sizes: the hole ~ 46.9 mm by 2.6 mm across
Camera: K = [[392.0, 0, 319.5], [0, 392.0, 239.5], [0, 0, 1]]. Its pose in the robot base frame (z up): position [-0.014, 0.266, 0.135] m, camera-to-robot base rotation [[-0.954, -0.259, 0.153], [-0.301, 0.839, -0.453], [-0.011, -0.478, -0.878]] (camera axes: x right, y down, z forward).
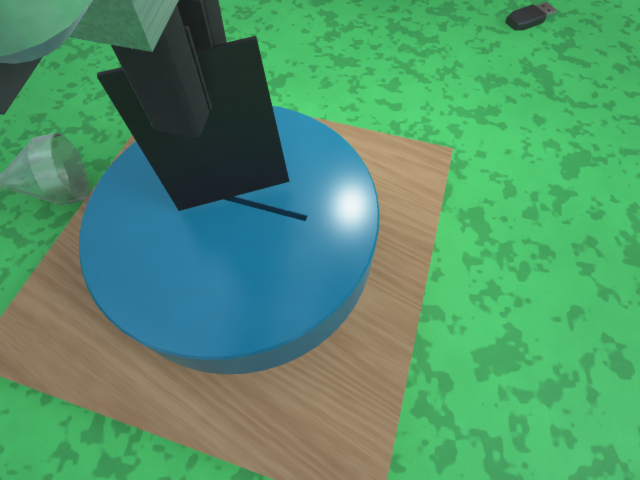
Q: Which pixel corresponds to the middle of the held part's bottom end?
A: [234, 194]
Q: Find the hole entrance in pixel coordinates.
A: [252, 204]
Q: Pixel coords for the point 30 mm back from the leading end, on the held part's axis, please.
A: [211, 137]
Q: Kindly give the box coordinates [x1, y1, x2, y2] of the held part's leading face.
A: [178, 178, 289, 211]
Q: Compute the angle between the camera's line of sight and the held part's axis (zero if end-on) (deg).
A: 45.4°
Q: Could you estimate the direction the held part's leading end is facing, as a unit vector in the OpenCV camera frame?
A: [0.10, 0.58, 0.81]
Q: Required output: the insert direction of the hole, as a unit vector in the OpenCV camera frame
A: [0.01, 0.48, 0.88]
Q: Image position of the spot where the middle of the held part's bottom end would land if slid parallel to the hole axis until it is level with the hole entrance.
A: [236, 198]
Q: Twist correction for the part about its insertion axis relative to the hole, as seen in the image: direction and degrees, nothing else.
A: clockwise 33.1°
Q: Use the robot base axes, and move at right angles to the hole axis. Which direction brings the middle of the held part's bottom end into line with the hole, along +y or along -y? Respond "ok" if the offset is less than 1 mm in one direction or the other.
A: ok
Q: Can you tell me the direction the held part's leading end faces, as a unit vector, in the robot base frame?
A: [-0.12, 0.09, -0.99]
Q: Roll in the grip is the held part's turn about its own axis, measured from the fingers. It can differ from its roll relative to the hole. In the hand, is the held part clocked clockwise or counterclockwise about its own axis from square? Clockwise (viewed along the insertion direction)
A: Counterclockwise
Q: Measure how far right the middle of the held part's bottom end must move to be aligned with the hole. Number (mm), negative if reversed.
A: 5.7
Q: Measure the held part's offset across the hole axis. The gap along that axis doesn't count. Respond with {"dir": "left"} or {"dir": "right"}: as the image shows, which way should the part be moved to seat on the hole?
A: {"dir": "right"}
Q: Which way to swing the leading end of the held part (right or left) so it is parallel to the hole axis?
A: Left
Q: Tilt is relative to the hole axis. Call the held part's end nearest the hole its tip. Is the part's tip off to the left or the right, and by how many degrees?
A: The right, 2.3°
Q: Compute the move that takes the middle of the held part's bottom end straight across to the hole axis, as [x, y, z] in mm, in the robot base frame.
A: [-7.5, 0.4, 0.0]
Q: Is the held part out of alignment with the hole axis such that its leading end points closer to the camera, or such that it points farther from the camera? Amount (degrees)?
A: Closer, 8.2°
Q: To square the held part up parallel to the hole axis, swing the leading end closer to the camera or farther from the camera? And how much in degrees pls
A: Farther, 8.2°
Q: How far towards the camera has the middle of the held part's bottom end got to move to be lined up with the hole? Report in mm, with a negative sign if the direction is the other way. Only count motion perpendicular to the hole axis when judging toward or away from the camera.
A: 4.9
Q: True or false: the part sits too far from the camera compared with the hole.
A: True
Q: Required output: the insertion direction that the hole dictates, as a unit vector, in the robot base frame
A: [0.00, 0.00, -1.00]
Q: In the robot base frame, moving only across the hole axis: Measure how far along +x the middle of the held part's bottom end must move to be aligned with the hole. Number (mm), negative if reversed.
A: -7.5
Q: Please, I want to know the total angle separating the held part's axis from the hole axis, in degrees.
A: 8.5°
